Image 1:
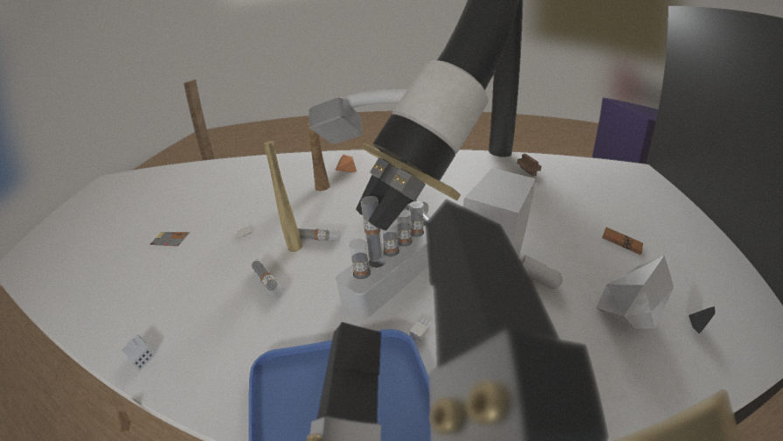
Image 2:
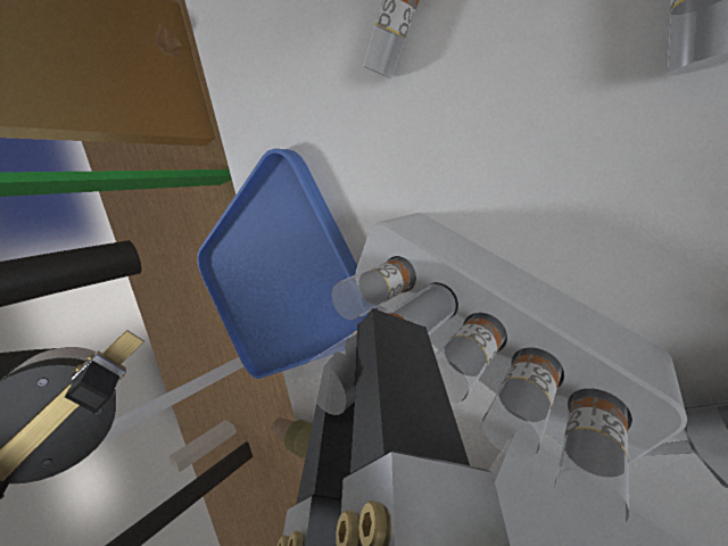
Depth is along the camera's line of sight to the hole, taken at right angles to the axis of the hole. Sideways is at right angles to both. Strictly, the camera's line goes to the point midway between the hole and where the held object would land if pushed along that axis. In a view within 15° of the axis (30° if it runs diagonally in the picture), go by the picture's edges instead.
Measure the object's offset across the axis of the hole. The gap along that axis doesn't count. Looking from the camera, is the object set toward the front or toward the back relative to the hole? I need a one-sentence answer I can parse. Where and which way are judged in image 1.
It is set toward the back.
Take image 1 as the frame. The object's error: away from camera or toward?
Away from the camera.
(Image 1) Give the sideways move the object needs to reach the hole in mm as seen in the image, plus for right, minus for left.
+1 mm
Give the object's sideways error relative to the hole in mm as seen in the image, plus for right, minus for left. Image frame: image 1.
-1 mm
